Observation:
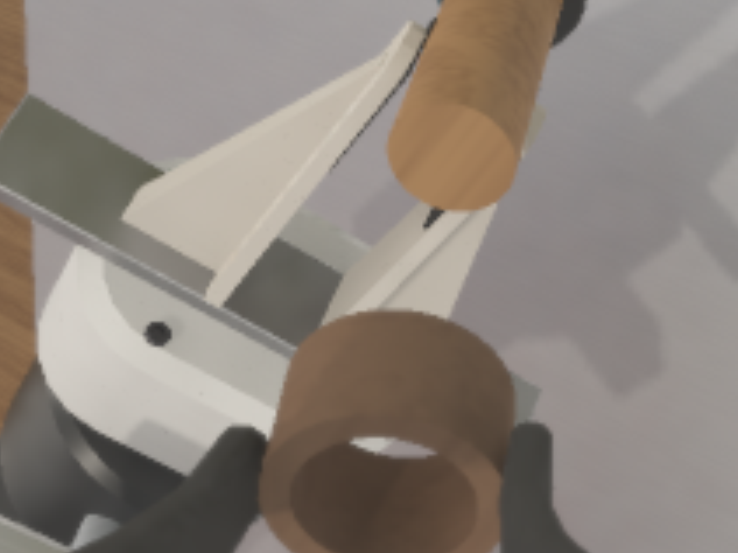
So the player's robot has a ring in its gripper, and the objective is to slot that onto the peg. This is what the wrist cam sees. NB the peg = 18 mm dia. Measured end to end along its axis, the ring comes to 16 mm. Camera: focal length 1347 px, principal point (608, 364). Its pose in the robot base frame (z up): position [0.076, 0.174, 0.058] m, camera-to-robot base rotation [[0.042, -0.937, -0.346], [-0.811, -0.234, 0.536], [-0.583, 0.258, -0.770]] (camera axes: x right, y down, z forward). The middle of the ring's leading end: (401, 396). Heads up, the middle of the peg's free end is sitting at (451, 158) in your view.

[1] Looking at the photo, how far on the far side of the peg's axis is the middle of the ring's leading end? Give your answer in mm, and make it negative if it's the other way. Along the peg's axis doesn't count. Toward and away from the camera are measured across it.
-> -5

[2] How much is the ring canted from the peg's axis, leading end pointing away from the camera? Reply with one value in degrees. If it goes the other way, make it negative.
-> 4

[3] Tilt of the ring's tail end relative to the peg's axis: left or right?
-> right

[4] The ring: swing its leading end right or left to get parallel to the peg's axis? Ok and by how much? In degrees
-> 6° right

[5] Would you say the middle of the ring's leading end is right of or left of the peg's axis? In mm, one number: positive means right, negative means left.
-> 3

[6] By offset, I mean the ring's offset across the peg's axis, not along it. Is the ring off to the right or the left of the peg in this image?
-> The right

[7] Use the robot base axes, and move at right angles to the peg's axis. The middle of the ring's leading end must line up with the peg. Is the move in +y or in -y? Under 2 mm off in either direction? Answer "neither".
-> +y

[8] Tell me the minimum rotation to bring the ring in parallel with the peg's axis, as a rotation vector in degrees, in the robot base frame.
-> [-6, -1, -3]
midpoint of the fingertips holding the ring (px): (390, 458)
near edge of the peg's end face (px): (467, 107)
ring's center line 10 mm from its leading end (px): (391, 462)
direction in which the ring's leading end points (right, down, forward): [-0.01, -0.66, 0.75]
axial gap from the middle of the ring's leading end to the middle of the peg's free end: 50 mm
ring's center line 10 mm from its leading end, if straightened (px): (380, 464)
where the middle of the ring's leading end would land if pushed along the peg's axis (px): (482, 138)
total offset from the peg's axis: 6 mm
